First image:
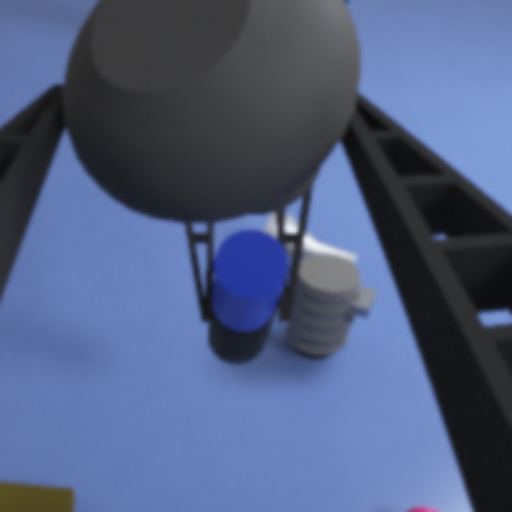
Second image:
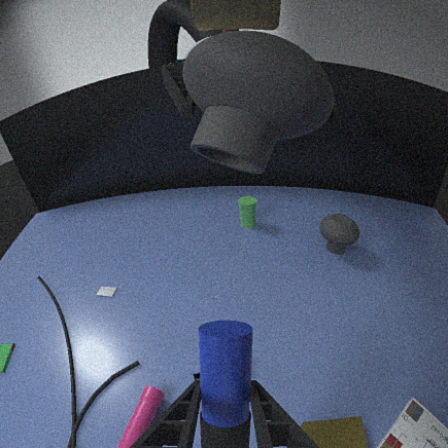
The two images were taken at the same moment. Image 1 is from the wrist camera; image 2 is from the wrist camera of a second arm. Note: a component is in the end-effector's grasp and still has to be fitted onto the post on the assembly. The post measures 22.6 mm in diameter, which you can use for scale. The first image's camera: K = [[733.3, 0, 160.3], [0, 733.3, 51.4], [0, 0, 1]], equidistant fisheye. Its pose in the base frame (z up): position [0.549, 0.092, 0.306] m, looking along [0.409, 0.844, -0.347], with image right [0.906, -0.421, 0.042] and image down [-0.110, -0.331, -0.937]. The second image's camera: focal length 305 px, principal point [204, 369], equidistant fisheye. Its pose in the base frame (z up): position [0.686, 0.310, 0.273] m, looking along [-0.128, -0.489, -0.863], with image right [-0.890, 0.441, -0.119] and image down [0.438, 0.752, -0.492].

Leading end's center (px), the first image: [263, 156]
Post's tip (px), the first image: [251, 263]
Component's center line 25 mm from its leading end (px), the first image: [224, 99]
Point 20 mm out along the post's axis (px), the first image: [255, 240]
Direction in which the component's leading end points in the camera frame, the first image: [0.41, 0.56, 0.72]
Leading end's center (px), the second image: [226, 159]
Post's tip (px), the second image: [225, 328]
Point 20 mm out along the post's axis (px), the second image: [225, 280]
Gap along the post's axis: 68 mm
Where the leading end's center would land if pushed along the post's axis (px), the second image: [229, 329]
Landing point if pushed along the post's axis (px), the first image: [246, 258]
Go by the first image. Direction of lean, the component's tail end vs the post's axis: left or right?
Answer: Left
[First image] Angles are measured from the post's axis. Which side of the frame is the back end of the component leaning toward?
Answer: Left
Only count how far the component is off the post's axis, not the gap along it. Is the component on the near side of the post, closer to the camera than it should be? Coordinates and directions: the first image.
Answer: No
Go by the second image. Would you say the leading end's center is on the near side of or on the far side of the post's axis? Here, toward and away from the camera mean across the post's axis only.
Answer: Near side
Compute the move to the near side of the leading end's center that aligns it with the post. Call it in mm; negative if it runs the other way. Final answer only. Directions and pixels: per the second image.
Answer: -2
